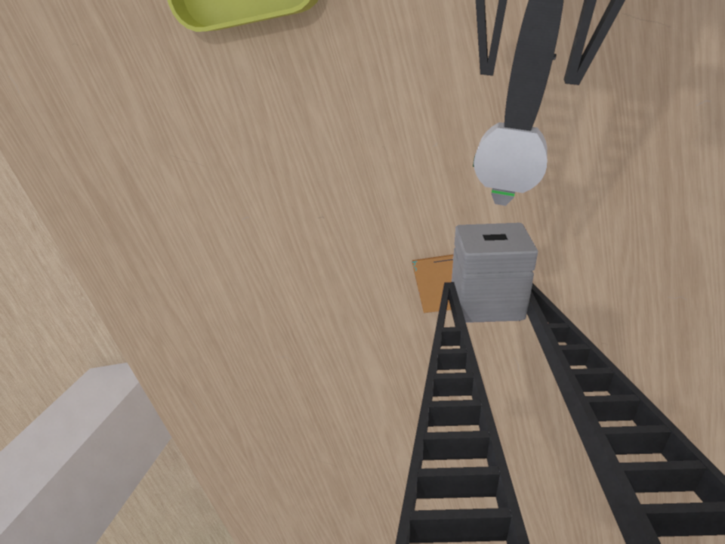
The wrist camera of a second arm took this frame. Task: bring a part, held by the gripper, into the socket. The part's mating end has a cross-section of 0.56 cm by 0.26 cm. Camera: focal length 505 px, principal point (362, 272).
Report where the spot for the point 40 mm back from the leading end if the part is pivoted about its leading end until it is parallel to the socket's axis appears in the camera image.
(522, 31)
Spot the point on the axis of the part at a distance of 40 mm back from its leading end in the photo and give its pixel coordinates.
(539, 31)
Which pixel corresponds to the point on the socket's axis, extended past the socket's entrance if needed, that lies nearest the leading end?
(499, 201)
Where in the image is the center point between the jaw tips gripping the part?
(528, 77)
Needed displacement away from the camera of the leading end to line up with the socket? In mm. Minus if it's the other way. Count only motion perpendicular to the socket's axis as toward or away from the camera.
1.3
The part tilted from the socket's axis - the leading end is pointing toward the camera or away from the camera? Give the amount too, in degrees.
Toward, 2°
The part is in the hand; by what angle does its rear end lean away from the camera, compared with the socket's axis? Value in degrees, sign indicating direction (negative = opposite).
2
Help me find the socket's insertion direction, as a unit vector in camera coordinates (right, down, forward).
[0.04, 0.83, 0.56]
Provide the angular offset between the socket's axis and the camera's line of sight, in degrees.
60°
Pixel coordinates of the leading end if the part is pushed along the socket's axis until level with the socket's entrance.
(496, 239)
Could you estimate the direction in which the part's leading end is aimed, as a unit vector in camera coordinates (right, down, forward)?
[-0.05, 0.83, 0.55]
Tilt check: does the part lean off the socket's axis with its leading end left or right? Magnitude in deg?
Left, 5°
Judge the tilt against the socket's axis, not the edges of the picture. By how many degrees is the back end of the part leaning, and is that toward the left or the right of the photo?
5°, toward the right.
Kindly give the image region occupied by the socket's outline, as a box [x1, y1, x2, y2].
[482, 233, 508, 240]
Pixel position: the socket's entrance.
(495, 237)
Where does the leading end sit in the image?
(500, 203)
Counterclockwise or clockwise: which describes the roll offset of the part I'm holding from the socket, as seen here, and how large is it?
Clockwise, 18°.
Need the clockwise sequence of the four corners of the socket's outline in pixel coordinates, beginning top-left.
(482, 234), (505, 233), (508, 239), (484, 240)
